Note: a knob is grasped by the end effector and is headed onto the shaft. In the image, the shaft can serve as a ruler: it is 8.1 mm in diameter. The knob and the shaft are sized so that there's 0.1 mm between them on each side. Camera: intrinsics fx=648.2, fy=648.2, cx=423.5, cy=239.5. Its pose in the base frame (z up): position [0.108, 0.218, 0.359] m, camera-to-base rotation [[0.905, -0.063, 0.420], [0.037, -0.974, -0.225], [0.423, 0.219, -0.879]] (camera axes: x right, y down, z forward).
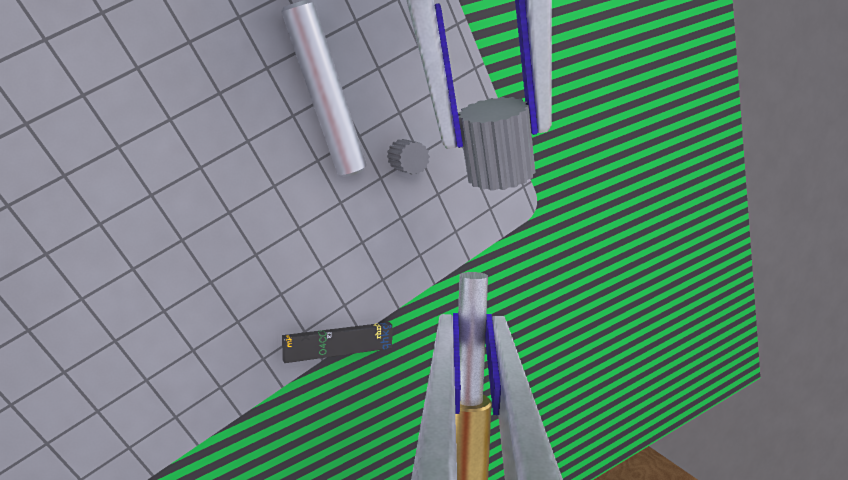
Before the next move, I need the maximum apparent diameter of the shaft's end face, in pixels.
29
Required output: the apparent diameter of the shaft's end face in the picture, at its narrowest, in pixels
7
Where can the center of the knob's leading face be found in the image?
(501, 175)
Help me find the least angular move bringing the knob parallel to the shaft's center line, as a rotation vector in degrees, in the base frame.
[-12, -1, -18]
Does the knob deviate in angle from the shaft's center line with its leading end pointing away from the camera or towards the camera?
away
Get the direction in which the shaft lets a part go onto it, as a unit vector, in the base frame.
[0.00, -1.00, 0.03]
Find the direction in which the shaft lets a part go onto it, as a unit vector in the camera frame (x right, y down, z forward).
[-0.02, 0.98, 0.20]
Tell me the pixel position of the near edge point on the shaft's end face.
(473, 279)
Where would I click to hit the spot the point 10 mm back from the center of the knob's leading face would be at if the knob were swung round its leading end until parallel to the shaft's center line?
(502, 139)
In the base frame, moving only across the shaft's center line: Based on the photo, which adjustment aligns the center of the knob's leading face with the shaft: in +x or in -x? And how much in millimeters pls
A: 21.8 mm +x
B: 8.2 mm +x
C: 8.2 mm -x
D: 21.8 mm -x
C
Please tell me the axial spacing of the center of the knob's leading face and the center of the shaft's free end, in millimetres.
28.2
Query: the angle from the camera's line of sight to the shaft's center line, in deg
75.7
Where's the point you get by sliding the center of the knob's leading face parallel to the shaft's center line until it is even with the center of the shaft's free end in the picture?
(496, 272)
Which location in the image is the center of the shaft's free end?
(473, 275)
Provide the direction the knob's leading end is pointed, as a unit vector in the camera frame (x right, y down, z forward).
[0.17, 0.85, 0.49]
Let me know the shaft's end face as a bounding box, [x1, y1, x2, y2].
[459, 271, 488, 279]
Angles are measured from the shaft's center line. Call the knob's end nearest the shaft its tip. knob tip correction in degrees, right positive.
-9.3
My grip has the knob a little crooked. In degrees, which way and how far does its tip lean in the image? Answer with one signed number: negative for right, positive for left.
-9.3°
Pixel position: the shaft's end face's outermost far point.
(474, 272)
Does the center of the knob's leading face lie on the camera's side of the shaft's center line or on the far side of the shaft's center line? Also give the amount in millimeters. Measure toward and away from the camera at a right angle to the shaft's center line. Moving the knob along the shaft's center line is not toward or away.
5.0 mm to the far side
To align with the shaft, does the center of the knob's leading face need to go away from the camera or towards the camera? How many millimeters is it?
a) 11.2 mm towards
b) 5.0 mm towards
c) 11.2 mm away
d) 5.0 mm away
b
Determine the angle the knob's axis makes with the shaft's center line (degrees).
21.8
